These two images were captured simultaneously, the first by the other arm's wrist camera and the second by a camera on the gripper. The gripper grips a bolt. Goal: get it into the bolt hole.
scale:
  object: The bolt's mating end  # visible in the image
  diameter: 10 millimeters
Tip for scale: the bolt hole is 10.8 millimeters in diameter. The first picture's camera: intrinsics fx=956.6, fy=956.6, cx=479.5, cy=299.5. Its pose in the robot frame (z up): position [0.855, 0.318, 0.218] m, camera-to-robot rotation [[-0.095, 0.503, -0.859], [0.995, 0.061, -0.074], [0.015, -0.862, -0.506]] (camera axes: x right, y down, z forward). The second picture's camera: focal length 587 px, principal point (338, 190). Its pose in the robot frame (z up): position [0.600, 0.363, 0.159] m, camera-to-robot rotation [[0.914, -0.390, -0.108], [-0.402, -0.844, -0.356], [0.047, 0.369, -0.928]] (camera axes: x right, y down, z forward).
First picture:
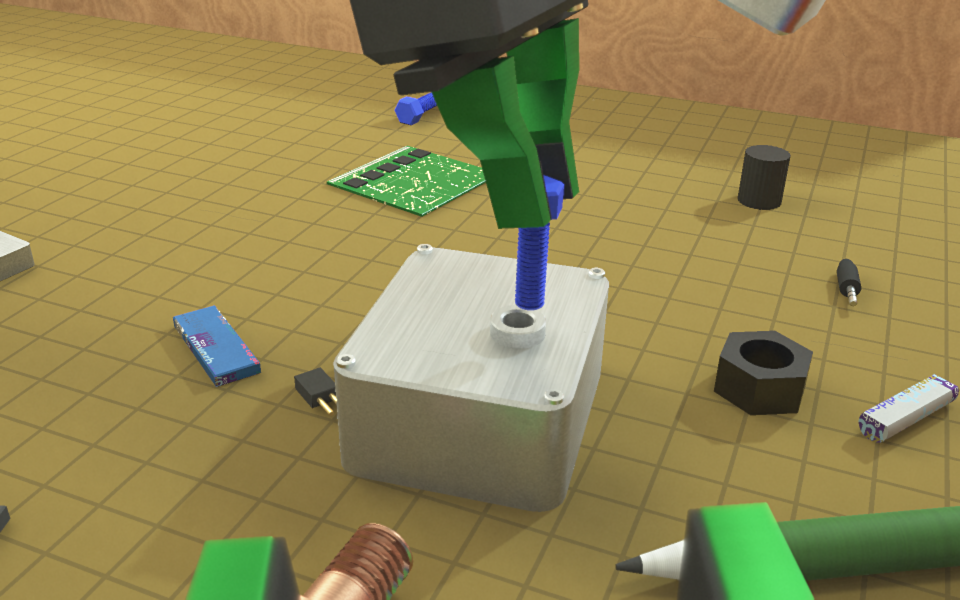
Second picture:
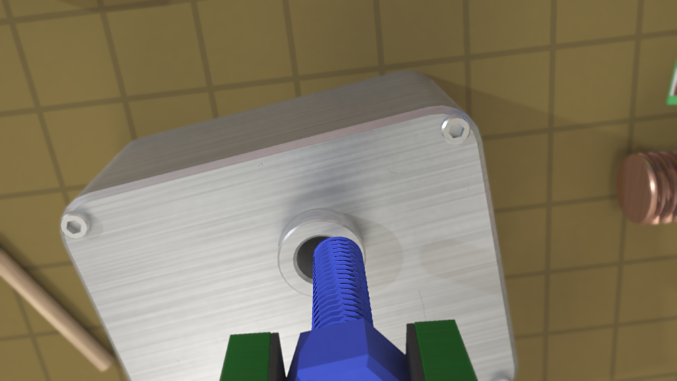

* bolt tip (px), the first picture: (529, 303)
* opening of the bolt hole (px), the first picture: (518, 318)
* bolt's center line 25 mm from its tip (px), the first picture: (533, 235)
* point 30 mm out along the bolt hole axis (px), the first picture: (521, 239)
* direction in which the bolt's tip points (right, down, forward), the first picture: [-0.03, 0.87, 0.50]
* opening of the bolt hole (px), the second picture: (321, 260)
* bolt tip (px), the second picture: (338, 257)
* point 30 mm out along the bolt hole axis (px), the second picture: (325, 347)
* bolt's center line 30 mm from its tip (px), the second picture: (344, 353)
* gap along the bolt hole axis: 9.1 mm
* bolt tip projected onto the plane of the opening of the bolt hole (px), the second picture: (336, 237)
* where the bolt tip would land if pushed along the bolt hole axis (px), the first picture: (528, 326)
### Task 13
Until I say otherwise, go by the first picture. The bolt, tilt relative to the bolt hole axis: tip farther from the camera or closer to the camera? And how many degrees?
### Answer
closer, 1°
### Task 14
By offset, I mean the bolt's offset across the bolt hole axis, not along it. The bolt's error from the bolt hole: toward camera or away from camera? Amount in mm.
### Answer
Toward camera, 5.0 mm.
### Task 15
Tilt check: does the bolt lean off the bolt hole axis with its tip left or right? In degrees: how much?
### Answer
left, 1°
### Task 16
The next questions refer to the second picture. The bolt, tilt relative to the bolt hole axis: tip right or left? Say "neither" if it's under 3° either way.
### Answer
neither
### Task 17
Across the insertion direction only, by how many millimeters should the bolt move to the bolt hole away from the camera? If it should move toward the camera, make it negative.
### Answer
+5.2 mm
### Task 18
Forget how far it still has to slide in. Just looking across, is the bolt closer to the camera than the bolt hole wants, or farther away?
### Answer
closer
